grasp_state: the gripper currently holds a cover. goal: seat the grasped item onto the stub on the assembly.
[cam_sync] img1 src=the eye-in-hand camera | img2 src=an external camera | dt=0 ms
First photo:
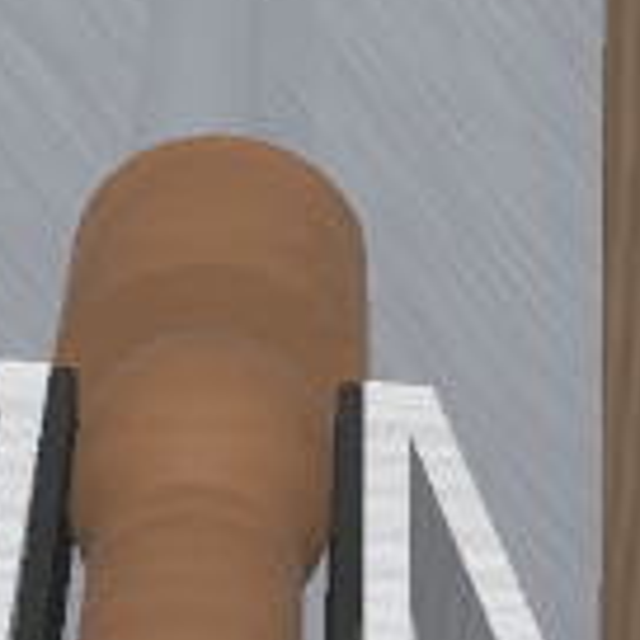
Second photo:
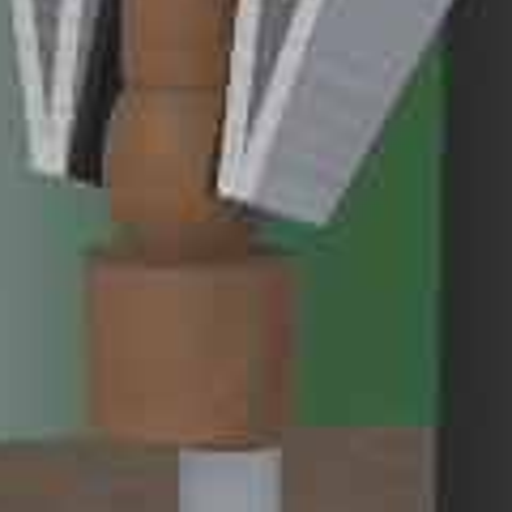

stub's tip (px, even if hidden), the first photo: [179, 277]
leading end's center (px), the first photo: [219, 261]
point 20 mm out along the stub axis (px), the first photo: [159, 467]
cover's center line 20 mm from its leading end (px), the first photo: [205, 452]
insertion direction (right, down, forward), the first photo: [0.05, -0.44, 0.90]
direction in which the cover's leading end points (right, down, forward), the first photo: [0.05, -0.44, 0.90]
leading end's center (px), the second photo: [189, 426]
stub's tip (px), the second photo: [229, 443]
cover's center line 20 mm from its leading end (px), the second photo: [187, 198]
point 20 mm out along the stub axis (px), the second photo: [228, 215]
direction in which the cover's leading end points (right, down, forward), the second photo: [-0.02, 0.96, 0.29]
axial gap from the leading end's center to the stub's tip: 2 mm
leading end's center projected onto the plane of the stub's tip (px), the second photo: [189, 443]
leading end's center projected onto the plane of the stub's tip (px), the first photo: [220, 248]
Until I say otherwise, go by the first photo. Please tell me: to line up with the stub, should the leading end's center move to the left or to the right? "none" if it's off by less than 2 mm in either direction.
left
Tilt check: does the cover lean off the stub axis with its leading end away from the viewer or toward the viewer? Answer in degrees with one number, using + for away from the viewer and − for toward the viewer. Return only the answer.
0
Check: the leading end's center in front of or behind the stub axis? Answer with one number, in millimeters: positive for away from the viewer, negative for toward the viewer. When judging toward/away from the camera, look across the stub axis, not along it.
-2
